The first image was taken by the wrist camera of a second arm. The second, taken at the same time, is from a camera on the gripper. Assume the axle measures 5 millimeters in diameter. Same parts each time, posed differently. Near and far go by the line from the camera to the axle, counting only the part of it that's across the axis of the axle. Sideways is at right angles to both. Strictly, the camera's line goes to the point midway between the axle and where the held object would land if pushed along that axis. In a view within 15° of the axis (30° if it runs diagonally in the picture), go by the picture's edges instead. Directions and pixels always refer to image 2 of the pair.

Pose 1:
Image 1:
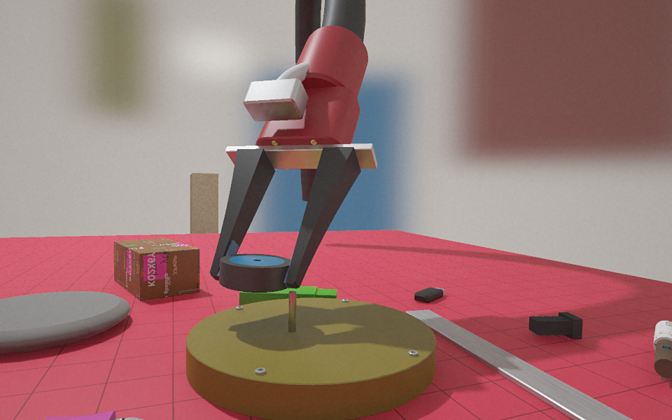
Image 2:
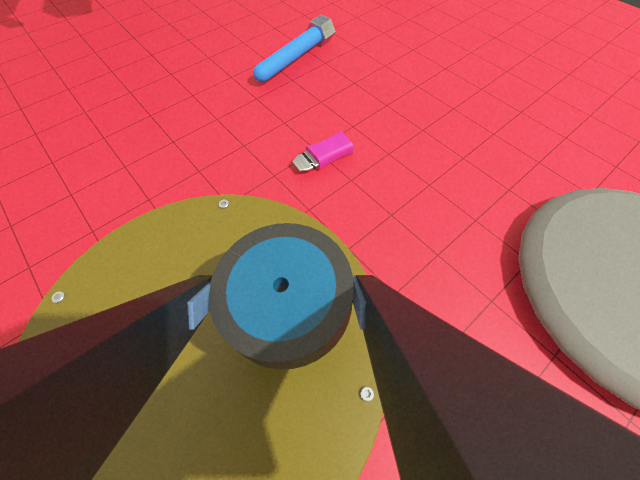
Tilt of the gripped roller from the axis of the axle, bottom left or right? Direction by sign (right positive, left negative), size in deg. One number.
3
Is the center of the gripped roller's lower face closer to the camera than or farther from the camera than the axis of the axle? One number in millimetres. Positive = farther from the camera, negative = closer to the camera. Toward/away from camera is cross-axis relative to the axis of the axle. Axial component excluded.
-16
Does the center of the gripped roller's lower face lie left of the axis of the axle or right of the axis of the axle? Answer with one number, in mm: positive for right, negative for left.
23
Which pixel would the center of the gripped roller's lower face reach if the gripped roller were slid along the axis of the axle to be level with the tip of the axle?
(288, 302)

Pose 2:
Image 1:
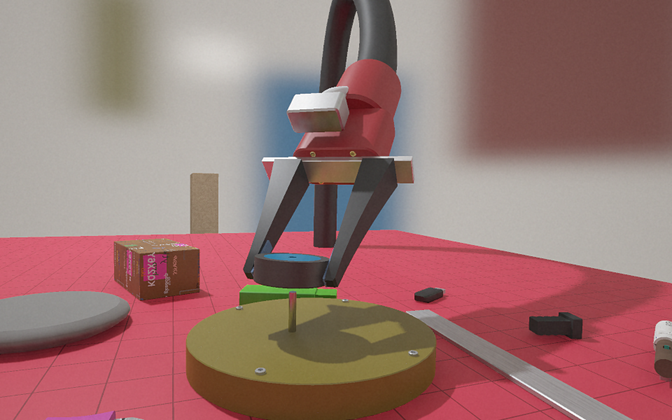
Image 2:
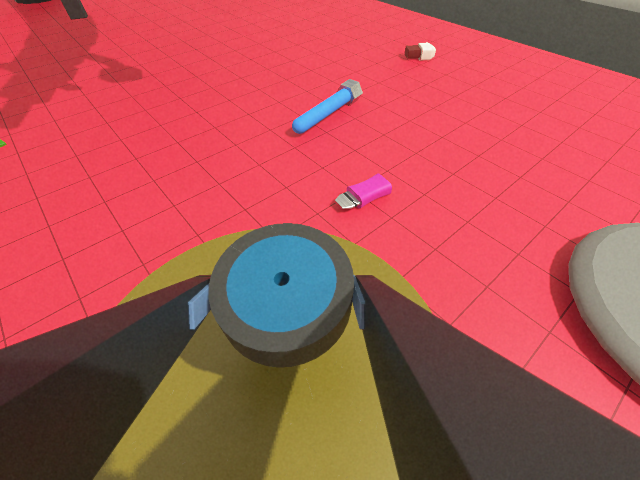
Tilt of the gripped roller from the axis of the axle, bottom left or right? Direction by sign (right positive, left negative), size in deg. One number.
2
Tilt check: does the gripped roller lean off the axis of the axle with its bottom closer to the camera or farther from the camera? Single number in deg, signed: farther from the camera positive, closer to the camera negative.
3
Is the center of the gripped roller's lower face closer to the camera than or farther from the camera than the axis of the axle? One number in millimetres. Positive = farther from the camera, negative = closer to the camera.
3
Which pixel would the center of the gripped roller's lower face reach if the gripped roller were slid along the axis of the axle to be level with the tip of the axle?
(287, 309)
